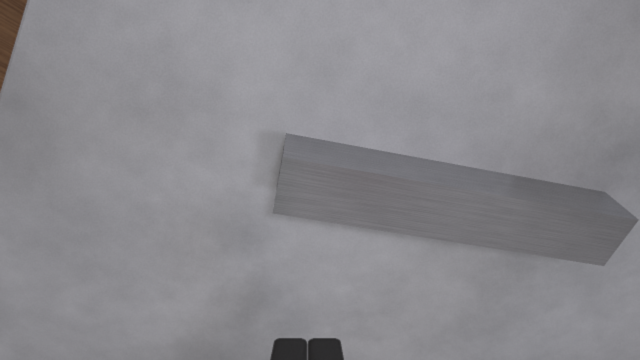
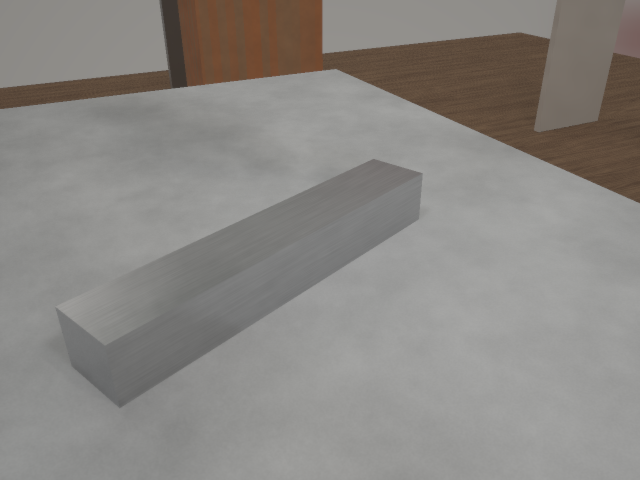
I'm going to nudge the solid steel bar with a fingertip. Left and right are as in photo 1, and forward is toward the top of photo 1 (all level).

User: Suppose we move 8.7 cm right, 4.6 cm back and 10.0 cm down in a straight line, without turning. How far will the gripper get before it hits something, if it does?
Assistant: All the way
